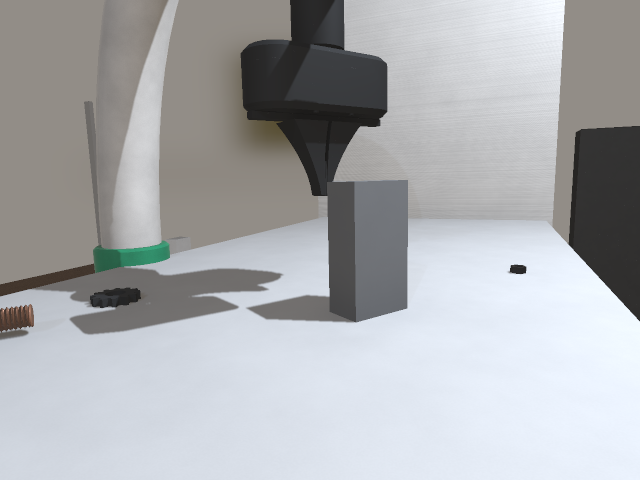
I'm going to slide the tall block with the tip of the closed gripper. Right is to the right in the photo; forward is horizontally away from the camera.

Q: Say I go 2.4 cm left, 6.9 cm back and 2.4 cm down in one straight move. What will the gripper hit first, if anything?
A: Nothing
